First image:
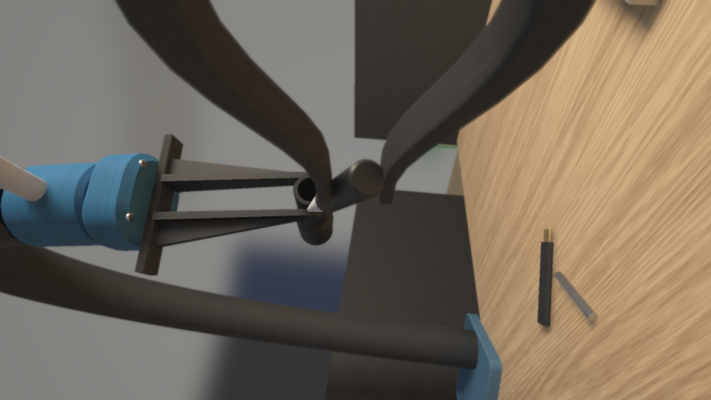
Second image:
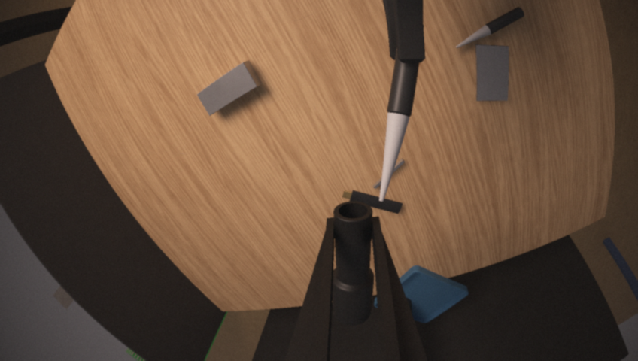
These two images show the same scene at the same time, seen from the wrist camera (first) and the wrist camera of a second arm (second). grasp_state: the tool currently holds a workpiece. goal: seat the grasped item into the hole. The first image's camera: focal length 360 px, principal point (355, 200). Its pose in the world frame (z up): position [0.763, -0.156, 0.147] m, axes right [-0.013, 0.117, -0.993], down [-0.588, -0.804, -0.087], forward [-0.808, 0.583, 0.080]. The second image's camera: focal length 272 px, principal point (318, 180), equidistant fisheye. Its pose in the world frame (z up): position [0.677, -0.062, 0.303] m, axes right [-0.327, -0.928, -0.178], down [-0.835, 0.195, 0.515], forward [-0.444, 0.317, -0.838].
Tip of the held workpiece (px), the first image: (309, 209)
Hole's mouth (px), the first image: (310, 189)
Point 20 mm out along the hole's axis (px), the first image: (308, 174)
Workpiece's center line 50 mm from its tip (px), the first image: (331, 197)
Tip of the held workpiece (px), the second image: (381, 200)
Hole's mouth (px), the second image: (353, 210)
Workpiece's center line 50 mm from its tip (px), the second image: (400, 103)
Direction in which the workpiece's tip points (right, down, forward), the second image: [-0.17, 0.97, 0.18]
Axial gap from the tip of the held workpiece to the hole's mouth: 5.3 mm
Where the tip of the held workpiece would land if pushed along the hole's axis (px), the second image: (380, 209)
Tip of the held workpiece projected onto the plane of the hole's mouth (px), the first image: (309, 212)
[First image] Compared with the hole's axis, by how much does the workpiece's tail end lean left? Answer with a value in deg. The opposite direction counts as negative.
-12
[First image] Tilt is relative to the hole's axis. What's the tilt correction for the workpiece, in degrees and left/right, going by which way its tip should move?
12° right
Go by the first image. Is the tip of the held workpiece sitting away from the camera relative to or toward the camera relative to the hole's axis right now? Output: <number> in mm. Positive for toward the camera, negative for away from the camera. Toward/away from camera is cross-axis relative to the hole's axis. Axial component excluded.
14.3
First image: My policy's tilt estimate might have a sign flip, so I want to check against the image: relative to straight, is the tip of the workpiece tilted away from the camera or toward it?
The tip is tilted away from the camera.
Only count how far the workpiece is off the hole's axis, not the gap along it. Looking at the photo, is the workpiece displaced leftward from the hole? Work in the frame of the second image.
No
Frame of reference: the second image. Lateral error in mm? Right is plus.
14.5 mm
